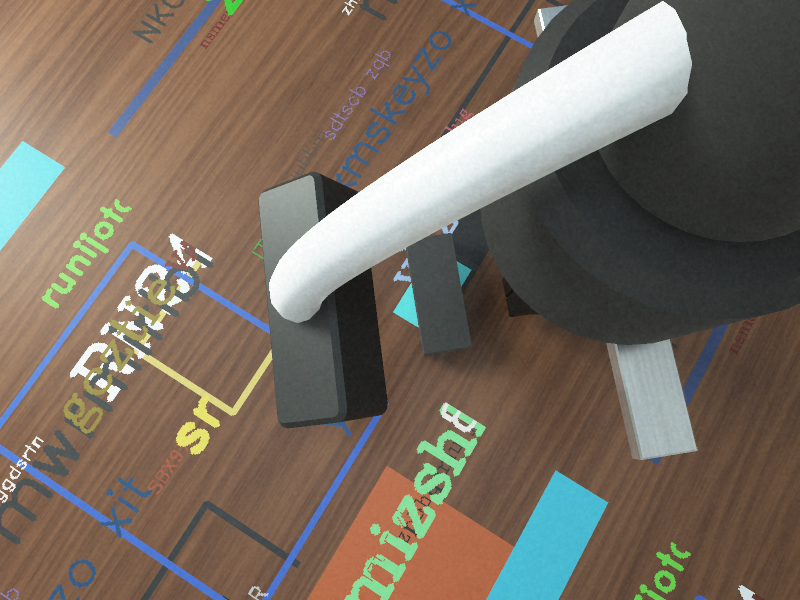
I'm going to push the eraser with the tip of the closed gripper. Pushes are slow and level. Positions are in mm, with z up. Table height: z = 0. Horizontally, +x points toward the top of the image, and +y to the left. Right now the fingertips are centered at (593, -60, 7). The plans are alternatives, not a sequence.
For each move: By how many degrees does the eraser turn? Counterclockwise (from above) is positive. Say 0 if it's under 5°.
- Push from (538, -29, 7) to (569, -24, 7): 0
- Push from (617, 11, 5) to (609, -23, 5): -36
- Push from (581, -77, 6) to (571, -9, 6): -53
